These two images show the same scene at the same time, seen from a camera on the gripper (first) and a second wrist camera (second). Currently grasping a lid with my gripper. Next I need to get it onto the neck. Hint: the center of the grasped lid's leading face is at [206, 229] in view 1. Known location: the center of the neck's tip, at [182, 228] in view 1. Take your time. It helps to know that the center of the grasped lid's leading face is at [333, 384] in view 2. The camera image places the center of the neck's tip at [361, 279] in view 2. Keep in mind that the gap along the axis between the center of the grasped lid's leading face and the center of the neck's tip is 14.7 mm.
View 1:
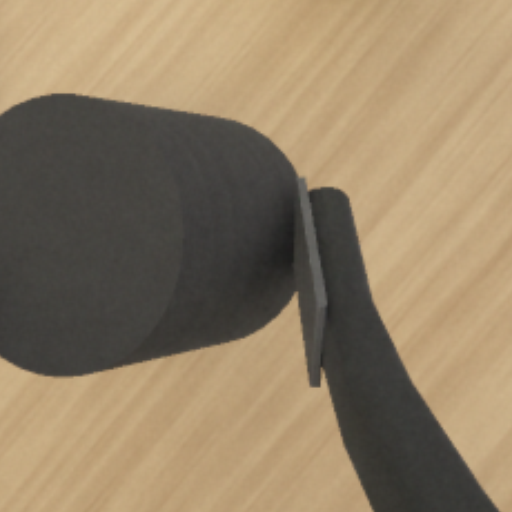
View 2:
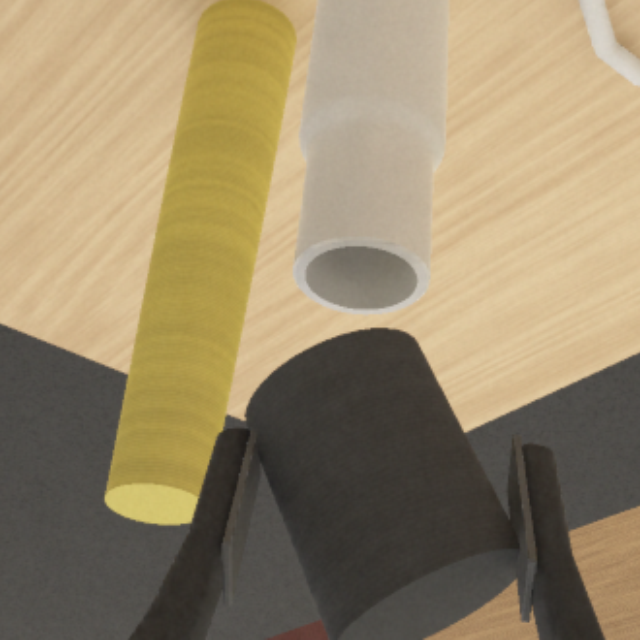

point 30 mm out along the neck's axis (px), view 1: [184, 240]
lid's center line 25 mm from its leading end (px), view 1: [74, 233]
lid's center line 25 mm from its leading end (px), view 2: [422, 581]
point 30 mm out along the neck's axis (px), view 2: [342, 509]
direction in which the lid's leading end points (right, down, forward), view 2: [-0.41, -0.72, 0.56]
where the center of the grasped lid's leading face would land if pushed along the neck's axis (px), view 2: [343, 280]
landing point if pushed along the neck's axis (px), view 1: [202, 224]
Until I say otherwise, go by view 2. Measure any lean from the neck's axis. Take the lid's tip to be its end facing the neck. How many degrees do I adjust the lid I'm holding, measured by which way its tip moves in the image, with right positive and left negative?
26°
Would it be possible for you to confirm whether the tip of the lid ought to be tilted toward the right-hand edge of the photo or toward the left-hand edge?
It ought to be tilted toward the right-hand edge.
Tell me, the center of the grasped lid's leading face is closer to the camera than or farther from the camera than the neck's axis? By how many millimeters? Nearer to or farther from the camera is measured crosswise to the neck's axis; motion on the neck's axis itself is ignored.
farther, 0.6 mm
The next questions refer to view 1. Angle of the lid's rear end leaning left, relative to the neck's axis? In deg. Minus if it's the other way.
26
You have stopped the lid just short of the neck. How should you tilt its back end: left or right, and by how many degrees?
Right, 26°
